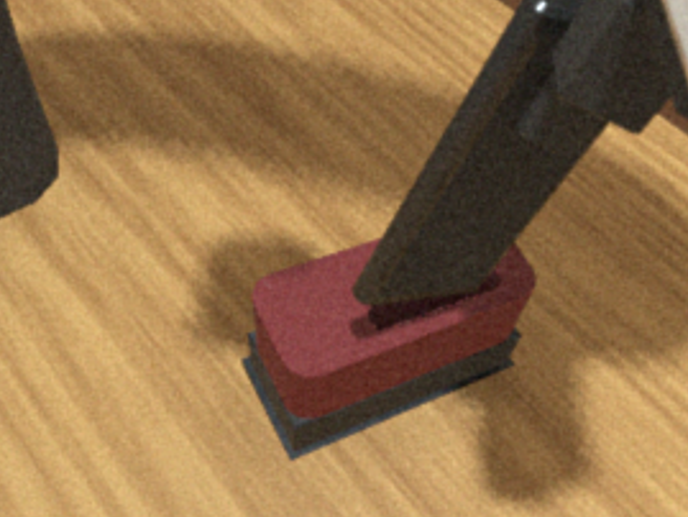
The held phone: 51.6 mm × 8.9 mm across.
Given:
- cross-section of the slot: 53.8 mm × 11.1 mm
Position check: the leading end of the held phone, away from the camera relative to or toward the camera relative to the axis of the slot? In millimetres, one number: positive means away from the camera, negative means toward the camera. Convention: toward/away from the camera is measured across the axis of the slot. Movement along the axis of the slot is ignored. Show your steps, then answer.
Tip at (416, 290), slot at (436, 295)
Gap along the axis ≈ 15.6 mm
Pushed straight in, it lands at (410, 313)
Its miss has a component of 25.0 px toward the camera
Scale that way ≈ 2.31 px/mm
Offset = 25.0 / 2.31 = 10.8 mm
Answer: -10.8
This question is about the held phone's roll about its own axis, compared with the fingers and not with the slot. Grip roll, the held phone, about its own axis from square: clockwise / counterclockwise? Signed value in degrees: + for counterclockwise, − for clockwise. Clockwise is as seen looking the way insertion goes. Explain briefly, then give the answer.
Across its tip, its midline runs from (413, 282) to (420, 297)
Square in the fingers, that would run from (417, 283) to (416, 296)
So it's rolled about 30° counterclockwise
Answer: +30
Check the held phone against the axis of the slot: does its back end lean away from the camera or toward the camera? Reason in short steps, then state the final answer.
Tip at (416, 290)
50 mm back along its center line: (490, 185)
If it were straight, that would be at (443, 192)
The difference has a component of 26.3 px away from the camera
At about 2.66 px/mm, that's 26.3 / 2.66 = 9.9 mm
Its back end leans asin(9.9 / 50) = 11° that way, so its tip points toward the camera
Answer: away
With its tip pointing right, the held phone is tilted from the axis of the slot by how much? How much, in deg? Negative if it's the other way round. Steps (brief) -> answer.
Tip at (416, 290)
50 mm back along its center line: (490, 185)
If it were straight, that would be at (443, 192)
The difference has a component of 43.3 px right
At about 3.51 px/mm, that's 43.3 / 3.51 = 12.3 mm
Its back end leans asin(12.3 / 50) = 14° that way, so its tip points left
Answer: -14
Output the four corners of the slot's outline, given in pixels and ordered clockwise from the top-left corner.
(363, 307), (490, 261), (504, 284), (377, 332)
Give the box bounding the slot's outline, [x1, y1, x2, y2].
[363, 261, 504, 332]
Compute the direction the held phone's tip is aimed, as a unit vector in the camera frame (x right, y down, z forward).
[-0.46, 0.51, 0.73]
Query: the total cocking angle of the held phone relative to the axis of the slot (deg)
18°
